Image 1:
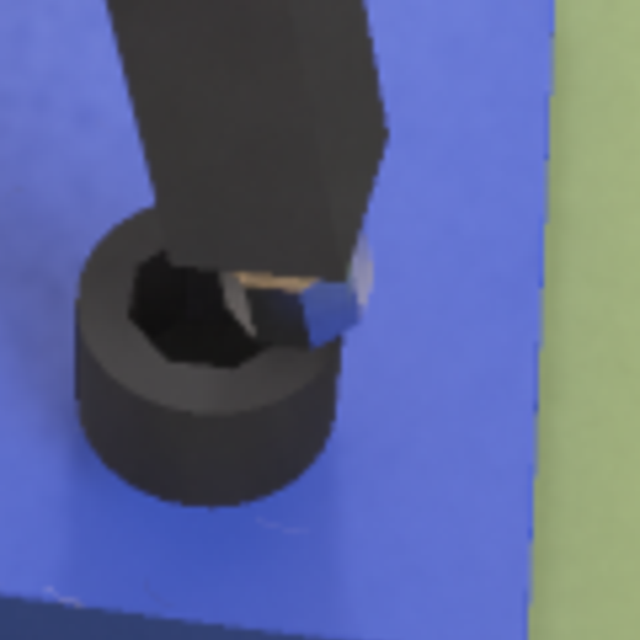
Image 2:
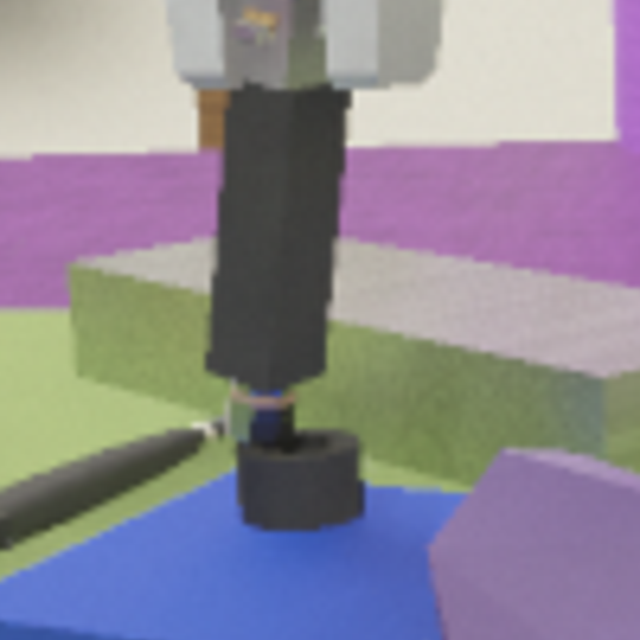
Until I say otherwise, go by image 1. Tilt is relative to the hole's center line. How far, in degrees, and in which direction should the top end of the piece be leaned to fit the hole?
11.1° to the right

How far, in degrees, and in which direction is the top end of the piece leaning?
11.1° to the left

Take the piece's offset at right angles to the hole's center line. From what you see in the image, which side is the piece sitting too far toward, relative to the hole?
The right

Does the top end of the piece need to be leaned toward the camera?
Yes

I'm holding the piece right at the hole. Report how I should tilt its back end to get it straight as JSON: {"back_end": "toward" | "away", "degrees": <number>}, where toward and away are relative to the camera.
{"back_end": "toward", "degrees": 3.2}
